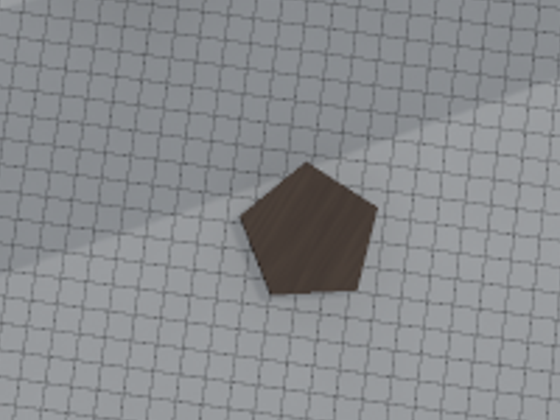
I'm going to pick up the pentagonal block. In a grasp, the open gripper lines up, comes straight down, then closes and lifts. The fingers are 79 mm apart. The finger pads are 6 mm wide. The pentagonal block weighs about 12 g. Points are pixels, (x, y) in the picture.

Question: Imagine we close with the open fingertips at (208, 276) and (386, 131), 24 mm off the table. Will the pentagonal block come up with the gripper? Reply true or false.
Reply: false
